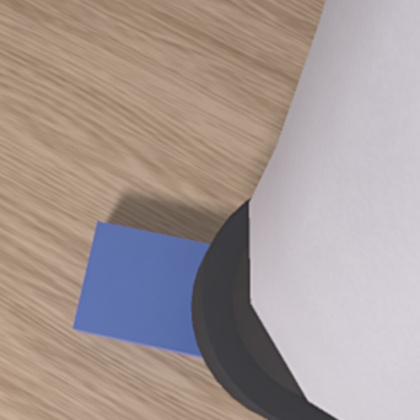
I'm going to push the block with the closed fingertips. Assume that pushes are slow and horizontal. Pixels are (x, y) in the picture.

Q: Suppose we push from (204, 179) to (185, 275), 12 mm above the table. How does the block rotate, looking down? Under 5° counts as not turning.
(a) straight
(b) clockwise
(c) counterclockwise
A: b
